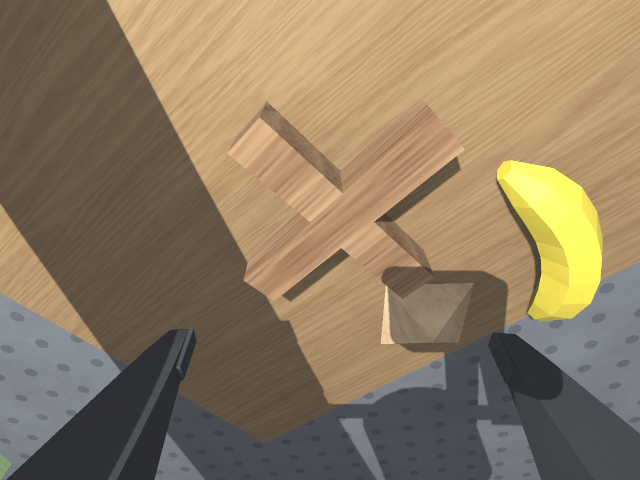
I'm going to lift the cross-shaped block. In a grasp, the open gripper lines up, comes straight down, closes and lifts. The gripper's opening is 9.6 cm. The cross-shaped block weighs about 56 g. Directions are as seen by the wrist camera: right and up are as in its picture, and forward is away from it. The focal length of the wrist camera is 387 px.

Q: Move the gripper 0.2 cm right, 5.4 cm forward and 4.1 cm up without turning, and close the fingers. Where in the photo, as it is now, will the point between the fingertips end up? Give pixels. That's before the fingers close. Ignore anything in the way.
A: (341, 220)

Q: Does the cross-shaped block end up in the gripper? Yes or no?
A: Yes

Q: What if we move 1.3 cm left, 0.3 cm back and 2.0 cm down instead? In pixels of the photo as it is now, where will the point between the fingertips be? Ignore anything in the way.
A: (302, 403)

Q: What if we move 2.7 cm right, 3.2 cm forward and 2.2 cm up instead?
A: (404, 263)

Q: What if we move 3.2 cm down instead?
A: (343, 435)

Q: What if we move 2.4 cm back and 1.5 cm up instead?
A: (348, 302)

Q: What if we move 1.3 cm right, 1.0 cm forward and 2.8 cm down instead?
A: (378, 410)

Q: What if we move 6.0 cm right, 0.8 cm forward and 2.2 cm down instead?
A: (515, 394)

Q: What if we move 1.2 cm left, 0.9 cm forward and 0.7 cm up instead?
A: (307, 310)
